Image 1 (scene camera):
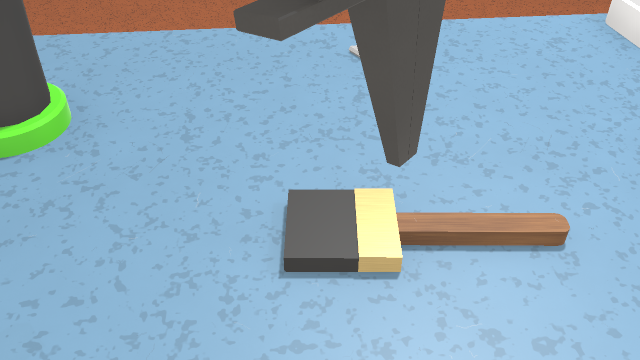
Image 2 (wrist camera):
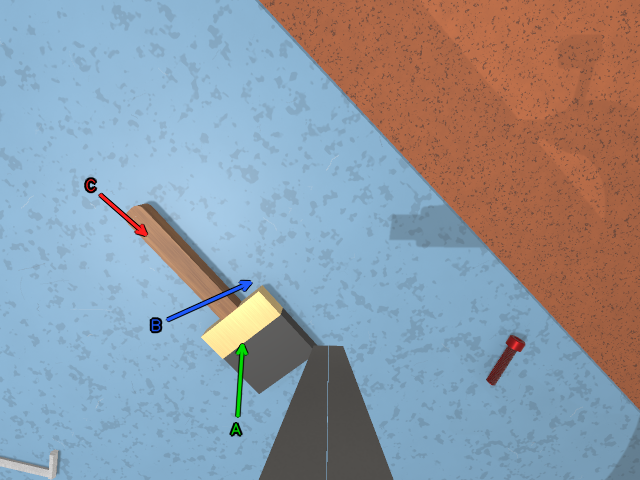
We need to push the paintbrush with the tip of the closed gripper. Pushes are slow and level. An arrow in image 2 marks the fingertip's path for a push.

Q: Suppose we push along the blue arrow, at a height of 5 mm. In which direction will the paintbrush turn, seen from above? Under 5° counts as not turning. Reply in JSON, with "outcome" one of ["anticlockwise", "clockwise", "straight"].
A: {"outcome": "clockwise"}
